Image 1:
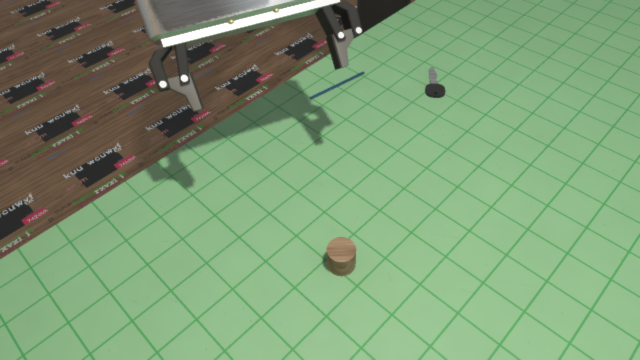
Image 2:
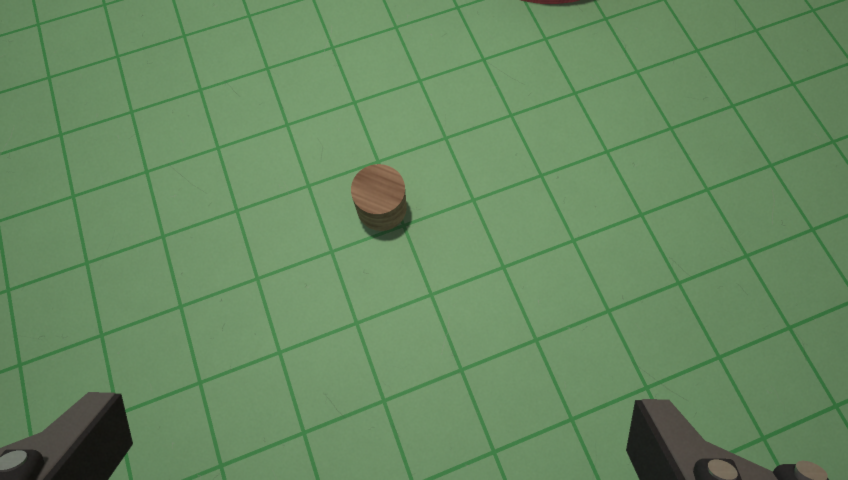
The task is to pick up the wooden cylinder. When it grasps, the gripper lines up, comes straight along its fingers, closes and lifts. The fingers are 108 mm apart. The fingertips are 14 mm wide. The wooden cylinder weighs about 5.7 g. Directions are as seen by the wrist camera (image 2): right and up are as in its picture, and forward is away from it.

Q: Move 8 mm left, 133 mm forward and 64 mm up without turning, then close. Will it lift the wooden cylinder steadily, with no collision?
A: Yes

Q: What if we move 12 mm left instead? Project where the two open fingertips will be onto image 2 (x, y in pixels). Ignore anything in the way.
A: (71, 418) and (572, 424)

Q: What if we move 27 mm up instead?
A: (128, 293) and (629, 299)

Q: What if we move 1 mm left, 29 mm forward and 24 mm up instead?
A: (184, 295) and (587, 299)

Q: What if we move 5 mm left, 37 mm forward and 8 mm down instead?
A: (181, 405) and (565, 410)
